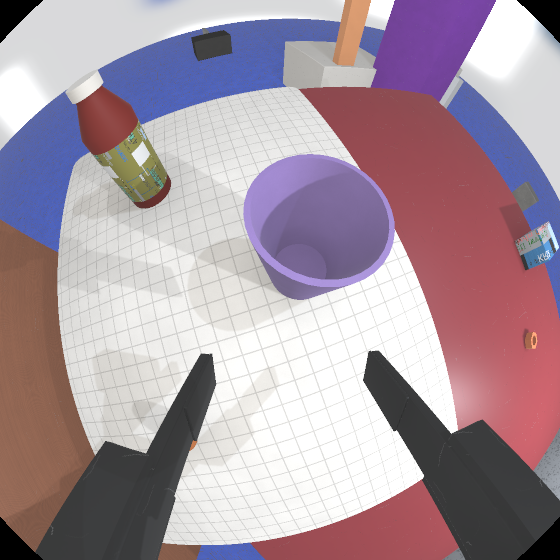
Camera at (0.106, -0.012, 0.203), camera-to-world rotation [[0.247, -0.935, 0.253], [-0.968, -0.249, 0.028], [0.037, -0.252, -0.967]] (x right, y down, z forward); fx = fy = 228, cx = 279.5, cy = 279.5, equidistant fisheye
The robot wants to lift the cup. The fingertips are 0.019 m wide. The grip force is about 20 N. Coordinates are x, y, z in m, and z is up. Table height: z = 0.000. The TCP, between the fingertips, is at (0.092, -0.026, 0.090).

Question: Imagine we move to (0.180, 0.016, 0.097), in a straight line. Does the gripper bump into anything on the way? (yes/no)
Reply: yes

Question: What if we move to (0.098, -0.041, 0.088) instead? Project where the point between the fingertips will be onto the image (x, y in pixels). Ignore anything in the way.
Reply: (323, 366)

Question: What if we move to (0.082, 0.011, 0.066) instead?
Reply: (225, 364)
